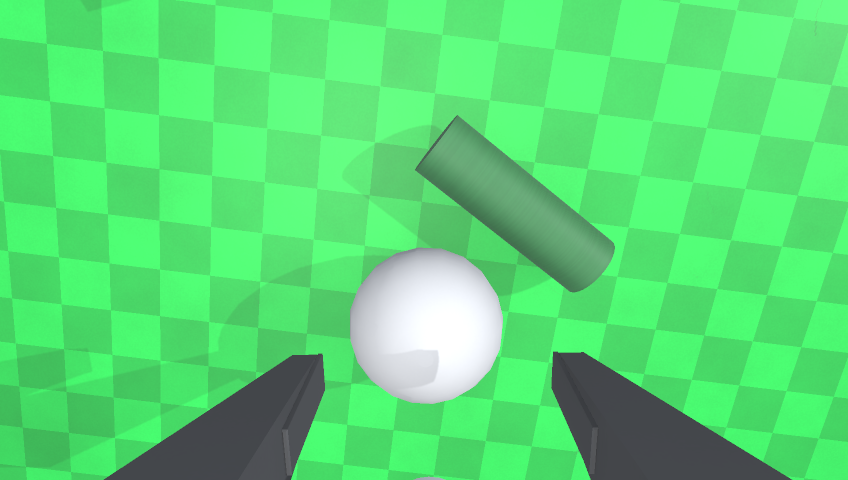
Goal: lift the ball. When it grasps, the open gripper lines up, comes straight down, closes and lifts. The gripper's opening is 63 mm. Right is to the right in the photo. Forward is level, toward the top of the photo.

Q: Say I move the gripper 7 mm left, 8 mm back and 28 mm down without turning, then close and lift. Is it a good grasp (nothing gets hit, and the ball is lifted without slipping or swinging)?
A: No
